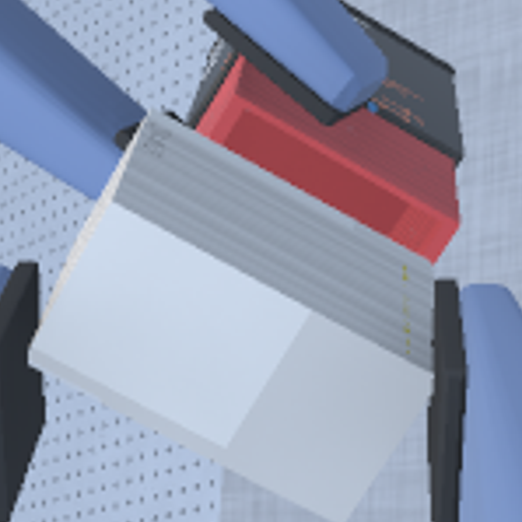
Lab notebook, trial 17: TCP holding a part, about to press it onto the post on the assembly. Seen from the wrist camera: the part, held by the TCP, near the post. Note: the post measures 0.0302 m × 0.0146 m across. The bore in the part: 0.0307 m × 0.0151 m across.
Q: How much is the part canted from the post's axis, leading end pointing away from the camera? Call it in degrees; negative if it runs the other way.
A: 0
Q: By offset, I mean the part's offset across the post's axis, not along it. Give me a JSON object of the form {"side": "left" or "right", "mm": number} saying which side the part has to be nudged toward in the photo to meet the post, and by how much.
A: {"side": "right", "mm": 6.4}
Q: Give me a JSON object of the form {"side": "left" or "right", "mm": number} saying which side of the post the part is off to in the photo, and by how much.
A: {"side": "left", "mm": 6.4}
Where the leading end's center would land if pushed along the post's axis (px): (261, 196)
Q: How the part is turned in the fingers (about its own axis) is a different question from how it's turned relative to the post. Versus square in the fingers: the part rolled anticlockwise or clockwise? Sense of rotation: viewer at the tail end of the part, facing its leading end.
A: Clockwise
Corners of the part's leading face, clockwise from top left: (151, 105), (432, 261), (346, 393), (72, 246)
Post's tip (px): (316, 211)
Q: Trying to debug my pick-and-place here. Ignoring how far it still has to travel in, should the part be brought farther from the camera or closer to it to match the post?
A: Farther
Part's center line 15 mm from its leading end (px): (240, 313)
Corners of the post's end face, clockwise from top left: (234, 93), (461, 224), (394, 323), (171, 197)
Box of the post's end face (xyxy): [171, 93, 461, 323]
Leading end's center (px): (251, 254)
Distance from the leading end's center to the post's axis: 6.5 mm
